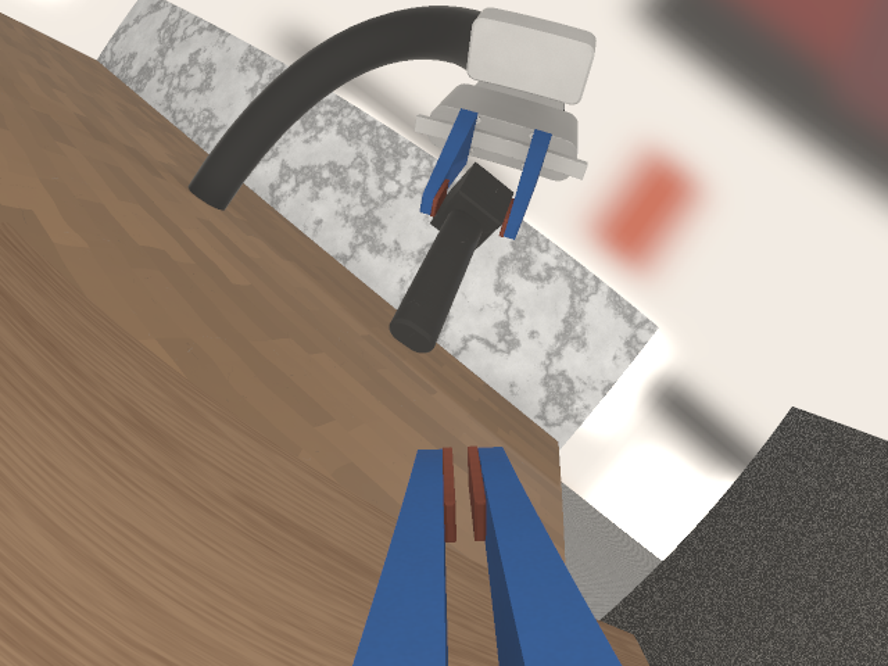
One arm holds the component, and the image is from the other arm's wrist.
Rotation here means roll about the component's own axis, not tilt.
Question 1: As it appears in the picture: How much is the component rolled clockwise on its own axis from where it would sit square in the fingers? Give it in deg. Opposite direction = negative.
25
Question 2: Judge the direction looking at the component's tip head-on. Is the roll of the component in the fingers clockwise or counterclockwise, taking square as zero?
Clockwise
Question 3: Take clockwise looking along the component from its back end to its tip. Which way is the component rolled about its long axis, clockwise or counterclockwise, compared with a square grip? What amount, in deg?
Counterclockwise, 25 deg
